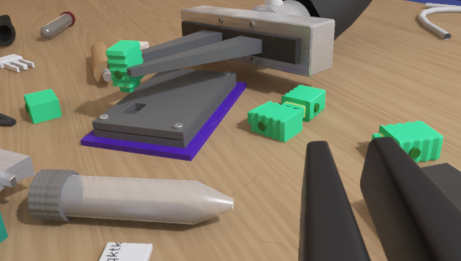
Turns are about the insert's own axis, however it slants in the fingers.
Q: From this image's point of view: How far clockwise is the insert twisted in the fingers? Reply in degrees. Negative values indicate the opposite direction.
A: -27.2
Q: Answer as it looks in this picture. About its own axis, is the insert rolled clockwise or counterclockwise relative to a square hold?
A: Counterclockwise
